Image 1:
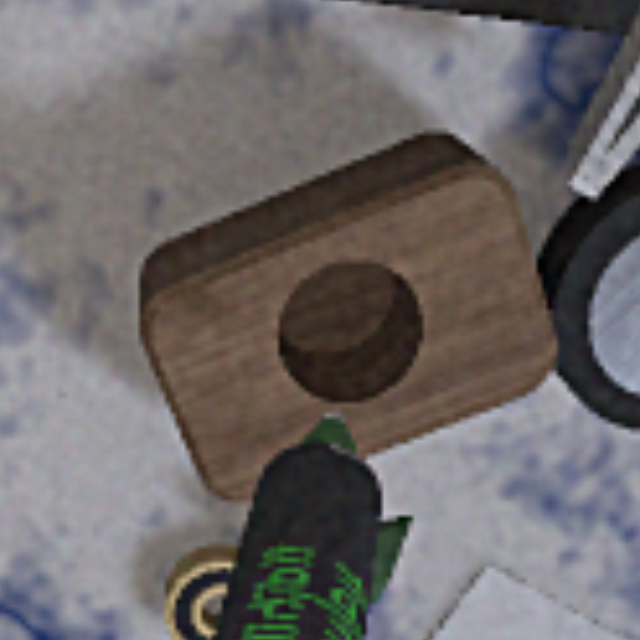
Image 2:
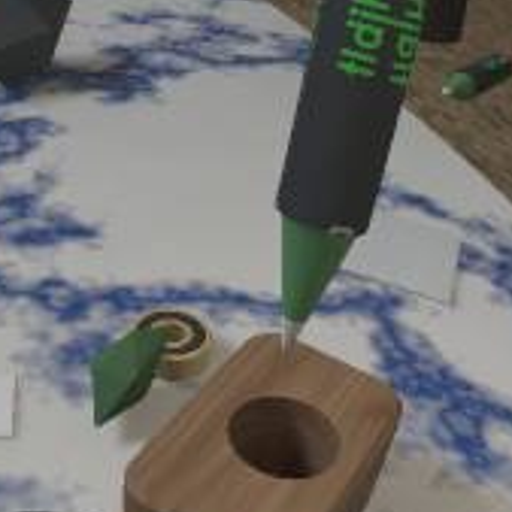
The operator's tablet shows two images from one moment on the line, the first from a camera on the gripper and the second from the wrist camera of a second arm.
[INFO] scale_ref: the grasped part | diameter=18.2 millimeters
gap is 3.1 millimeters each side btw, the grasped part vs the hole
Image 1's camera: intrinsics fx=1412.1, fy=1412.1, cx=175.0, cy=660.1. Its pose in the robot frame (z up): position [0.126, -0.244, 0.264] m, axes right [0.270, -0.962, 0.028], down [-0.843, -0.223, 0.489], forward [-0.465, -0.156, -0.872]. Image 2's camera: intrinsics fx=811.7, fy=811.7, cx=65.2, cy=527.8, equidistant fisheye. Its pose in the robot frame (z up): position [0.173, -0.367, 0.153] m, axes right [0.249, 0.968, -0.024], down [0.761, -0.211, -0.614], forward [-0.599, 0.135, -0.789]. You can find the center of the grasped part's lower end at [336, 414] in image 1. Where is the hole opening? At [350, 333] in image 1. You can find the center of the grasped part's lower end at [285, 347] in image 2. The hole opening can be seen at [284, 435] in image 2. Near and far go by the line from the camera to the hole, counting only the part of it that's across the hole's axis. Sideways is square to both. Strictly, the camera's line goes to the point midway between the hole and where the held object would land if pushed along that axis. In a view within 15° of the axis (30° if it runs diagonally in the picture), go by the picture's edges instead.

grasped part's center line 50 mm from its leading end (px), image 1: [302, 576]
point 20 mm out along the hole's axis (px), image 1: [367, 370]
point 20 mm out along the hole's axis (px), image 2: [301, 363]
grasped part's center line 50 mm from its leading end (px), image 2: [347, 111]
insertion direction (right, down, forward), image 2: [0.02, 0.61, 0.79]
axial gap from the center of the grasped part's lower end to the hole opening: 16 mm
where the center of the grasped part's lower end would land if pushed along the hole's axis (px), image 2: [273, 405]
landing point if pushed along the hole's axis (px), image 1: [324, 382]

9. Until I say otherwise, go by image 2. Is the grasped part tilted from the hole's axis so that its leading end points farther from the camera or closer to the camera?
closer

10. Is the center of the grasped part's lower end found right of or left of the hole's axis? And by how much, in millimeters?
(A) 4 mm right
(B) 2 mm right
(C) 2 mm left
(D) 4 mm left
D

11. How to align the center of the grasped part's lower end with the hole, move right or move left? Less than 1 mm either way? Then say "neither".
right

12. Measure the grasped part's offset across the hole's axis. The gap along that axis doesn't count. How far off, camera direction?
8 mm too far from the camera.

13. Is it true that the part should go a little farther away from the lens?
No

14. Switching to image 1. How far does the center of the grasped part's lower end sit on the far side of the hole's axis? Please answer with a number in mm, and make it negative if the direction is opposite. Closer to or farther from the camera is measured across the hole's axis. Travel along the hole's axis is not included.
6

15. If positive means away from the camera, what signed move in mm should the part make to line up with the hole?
-6 mm

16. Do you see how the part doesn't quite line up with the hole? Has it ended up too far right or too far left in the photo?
It's ended up too far left.

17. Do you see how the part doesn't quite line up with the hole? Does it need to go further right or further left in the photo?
It needs to go further right.
